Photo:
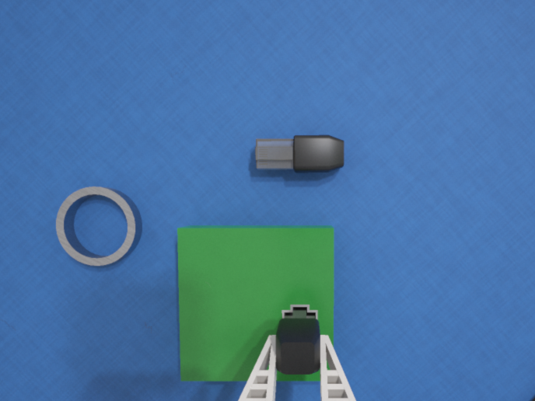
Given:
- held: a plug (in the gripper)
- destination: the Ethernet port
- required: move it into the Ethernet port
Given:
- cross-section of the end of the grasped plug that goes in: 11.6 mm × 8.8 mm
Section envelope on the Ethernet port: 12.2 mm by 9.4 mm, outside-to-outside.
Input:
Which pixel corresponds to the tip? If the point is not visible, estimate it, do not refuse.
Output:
(299, 324)

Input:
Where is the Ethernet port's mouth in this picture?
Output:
(299, 321)

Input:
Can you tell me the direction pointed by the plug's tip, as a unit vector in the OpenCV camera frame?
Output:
[0.00, -0.07, 1.00]

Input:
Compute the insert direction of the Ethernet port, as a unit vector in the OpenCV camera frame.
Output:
[0.00, -0.07, 1.00]

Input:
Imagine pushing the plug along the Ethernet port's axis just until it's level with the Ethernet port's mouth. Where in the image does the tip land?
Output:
(299, 321)

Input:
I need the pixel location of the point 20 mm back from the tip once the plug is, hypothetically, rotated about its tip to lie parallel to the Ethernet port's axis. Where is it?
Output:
(298, 341)

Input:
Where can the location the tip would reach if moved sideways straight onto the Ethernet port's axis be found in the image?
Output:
(299, 324)

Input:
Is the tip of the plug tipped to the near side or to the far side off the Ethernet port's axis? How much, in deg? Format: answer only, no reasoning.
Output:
0°

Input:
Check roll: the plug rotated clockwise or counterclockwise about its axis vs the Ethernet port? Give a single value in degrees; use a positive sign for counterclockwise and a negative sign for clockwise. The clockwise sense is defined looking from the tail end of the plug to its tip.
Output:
0

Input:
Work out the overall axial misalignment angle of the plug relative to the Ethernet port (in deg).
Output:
0°
